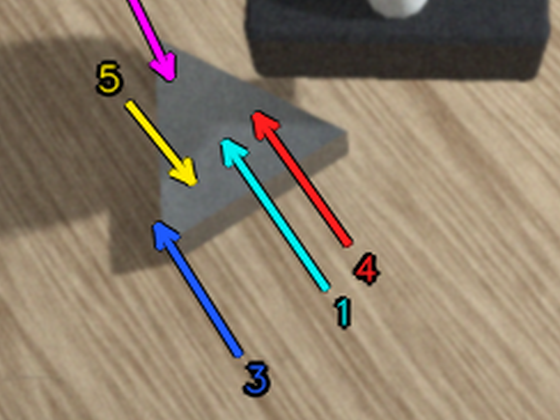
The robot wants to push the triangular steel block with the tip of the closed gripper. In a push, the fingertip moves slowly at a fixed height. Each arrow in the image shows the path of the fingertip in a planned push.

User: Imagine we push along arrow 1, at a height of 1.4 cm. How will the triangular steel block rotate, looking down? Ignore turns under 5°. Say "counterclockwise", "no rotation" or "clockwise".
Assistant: no rotation
